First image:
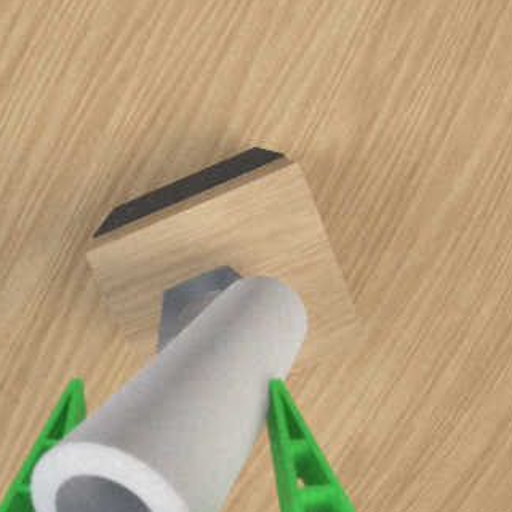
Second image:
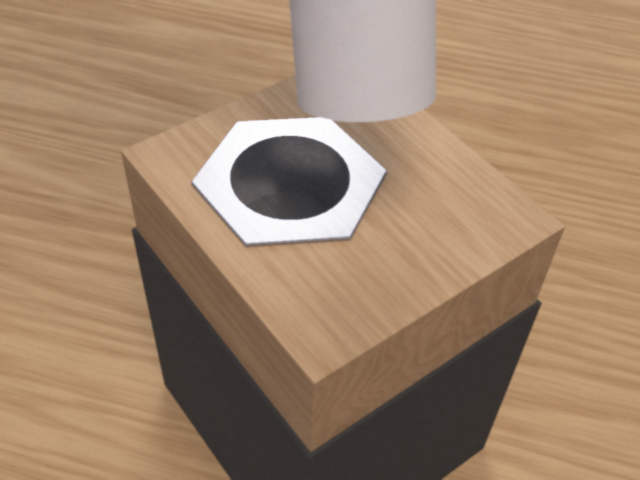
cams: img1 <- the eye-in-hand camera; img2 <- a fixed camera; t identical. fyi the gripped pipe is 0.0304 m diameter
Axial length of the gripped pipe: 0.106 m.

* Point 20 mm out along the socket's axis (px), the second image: [290, 115]
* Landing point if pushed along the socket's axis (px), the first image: [248, 292]
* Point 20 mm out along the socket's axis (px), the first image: [221, 348]

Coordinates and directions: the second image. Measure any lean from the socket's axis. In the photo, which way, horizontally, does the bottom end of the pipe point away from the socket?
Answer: Right

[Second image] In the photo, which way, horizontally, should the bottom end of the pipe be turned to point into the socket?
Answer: Left
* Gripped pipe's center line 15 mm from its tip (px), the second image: [363, 29]
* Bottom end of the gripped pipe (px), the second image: [366, 97]
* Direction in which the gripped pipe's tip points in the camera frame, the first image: [0.36, -0.09, 0.93]
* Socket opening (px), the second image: [290, 175]

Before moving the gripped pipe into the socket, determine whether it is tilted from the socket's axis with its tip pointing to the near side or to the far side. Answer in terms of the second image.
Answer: Near side

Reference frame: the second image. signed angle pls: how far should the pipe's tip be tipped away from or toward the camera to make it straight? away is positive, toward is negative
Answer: +20.4°

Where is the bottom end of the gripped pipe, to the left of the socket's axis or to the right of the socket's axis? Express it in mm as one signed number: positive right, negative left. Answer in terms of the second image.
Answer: 17.1

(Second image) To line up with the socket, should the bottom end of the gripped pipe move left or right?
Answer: Left
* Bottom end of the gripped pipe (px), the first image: [260, 320]
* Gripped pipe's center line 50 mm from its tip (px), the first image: [213, 386]
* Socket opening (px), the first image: [217, 329]
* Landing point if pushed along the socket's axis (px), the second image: [356, 199]
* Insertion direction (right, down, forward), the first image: [0.00, -0.08, 1.00]

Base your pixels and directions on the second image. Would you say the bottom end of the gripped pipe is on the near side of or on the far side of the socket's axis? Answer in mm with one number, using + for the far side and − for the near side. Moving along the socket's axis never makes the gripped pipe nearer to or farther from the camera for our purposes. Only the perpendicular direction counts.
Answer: -7.3

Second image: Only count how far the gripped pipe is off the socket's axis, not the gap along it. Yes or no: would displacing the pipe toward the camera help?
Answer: No
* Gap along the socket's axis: 32.9 mm
